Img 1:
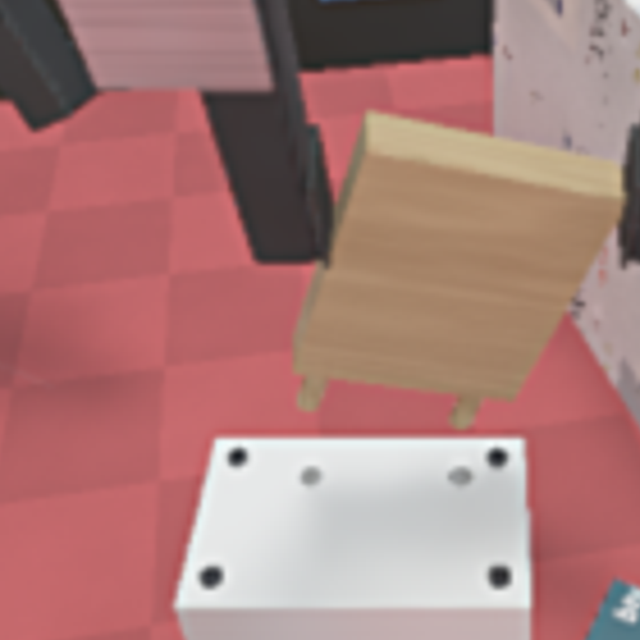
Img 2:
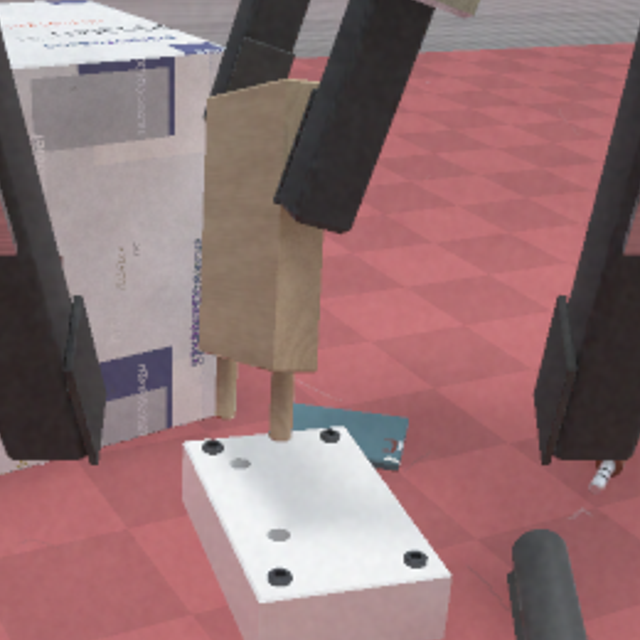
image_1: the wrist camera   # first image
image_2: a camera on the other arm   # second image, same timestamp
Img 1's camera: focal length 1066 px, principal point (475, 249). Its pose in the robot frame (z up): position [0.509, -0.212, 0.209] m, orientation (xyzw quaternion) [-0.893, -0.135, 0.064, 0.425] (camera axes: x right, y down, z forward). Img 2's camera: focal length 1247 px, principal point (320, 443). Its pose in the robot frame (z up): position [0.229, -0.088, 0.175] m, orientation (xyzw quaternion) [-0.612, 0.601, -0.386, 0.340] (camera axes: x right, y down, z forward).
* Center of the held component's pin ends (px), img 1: (384, 412)
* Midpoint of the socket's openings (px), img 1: (385, 476)
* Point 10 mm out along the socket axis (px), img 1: (383, 442)
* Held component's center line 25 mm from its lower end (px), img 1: (421, 330)
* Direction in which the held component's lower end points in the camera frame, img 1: [-0.31, 0.68, 0.67]
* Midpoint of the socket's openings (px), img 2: (258, 497)
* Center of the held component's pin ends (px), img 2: (251, 428)
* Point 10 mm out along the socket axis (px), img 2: (260, 455)
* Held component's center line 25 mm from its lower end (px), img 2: (256, 304)
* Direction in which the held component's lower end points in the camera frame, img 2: [-0.05, 0.99, 0.16]
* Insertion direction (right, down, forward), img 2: [-0.06, 0.88, 0.47]
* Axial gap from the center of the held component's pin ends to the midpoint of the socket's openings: 1.6 cm
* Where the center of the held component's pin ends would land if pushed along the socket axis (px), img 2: (248, 497)
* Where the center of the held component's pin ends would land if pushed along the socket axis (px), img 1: (389, 467)
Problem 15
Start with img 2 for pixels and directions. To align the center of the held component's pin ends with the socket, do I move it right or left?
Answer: Right
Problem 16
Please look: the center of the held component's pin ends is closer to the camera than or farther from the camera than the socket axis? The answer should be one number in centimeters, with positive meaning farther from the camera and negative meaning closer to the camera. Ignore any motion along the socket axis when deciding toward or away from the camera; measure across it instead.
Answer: 0.0
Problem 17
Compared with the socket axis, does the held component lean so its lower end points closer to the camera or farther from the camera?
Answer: Closer
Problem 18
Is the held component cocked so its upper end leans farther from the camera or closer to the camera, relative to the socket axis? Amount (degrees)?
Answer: 19° farther
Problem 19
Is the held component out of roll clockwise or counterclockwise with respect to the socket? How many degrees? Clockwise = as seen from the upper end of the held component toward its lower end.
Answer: 6° counterclockwise
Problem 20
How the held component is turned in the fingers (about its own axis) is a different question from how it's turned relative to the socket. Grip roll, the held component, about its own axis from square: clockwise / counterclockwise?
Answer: Counterclockwise
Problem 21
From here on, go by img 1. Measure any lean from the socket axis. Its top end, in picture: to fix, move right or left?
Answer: left
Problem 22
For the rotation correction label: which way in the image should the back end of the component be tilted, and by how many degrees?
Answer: Left, 17°
